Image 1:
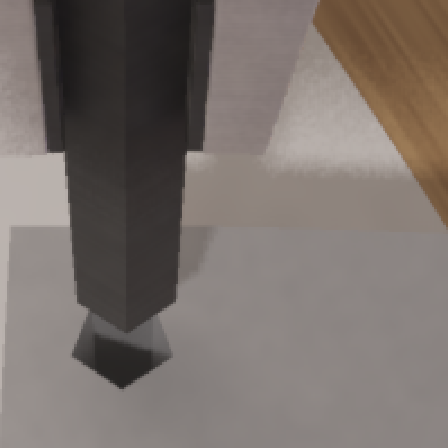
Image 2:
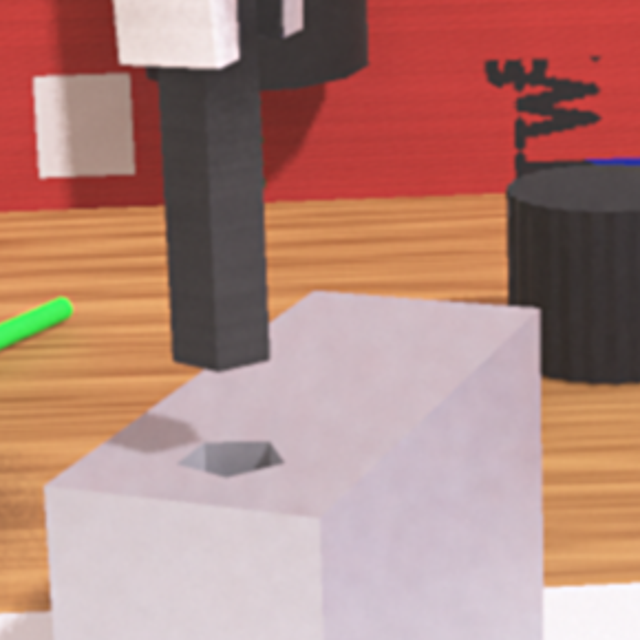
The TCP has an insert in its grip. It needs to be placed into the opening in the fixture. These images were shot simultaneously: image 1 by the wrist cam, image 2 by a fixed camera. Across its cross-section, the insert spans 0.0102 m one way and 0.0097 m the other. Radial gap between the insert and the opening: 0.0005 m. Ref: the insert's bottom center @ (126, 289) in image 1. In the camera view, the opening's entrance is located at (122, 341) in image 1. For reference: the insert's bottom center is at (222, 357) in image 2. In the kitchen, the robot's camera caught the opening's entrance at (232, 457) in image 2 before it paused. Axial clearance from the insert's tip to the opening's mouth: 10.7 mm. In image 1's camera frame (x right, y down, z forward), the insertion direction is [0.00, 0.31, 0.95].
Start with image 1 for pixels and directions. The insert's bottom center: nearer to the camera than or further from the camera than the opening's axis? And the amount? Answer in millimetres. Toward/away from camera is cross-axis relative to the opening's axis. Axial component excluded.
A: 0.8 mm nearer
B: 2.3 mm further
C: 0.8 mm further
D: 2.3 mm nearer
C
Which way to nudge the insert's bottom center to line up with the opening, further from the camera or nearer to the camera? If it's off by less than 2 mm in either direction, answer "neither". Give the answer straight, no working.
neither
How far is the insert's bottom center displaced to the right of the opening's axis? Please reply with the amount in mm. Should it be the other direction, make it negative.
0.5
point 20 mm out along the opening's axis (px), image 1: (121, 250)
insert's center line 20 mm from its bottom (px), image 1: (125, 183)
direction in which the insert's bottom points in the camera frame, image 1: [0.00, 0.31, 0.95]
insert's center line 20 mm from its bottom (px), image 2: (214, 170)
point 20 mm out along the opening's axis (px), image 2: (224, 273)
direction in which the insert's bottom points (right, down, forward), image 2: [0.04, 0.98, 0.21]
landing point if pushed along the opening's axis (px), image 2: (227, 455)
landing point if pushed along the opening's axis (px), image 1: (126, 334)
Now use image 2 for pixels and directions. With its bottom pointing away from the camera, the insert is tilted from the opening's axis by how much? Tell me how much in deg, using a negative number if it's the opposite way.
0
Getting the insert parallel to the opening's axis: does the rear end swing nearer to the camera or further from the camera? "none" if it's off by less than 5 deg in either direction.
none
